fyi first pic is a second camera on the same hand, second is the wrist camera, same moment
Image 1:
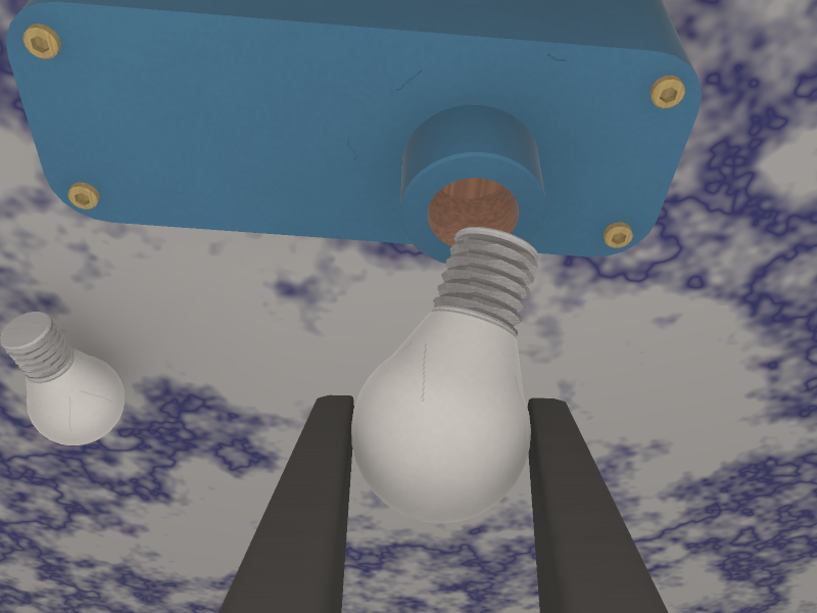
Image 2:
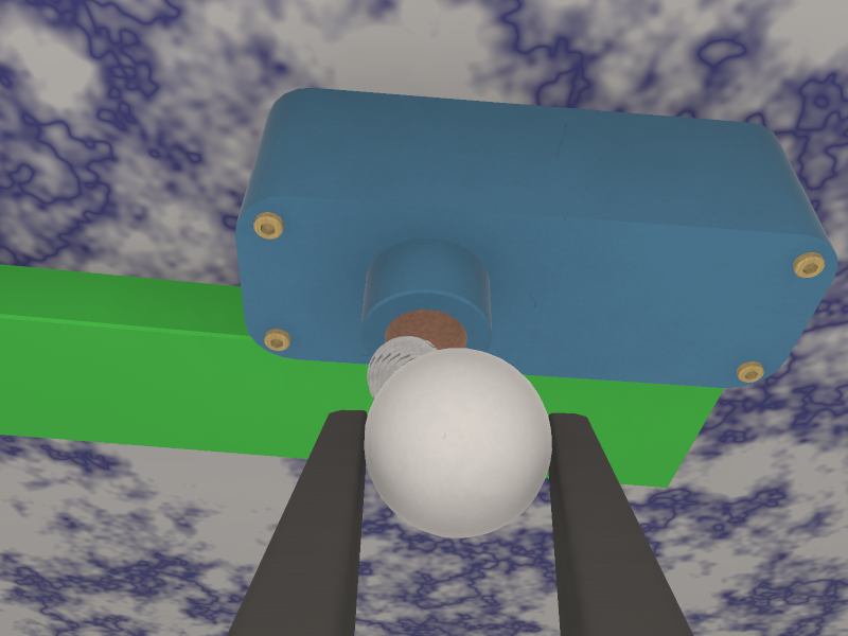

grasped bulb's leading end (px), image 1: (497, 245)
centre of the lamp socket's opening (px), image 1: (472, 215)
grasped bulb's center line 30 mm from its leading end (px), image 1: (430, 463)
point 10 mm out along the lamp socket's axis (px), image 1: (475, 263)
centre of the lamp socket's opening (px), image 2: (426, 339)
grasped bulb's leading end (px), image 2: (404, 372)
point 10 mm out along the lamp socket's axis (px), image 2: (424, 388)
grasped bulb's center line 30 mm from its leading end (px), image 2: (468, 456)
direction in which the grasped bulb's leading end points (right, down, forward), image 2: [-0.27, -0.26, 0.93]
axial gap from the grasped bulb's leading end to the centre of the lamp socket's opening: 7 mm
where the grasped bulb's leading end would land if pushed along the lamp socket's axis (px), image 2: (406, 339)
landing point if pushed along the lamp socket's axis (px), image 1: (495, 214)

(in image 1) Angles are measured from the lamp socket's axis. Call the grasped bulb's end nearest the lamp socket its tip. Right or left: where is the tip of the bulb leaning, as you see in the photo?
right

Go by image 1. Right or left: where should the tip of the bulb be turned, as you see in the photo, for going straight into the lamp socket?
left

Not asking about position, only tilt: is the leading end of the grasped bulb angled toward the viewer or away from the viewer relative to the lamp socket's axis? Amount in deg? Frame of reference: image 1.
toward, 28 degrees

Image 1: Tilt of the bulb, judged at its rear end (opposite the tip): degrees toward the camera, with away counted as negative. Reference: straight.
-28°
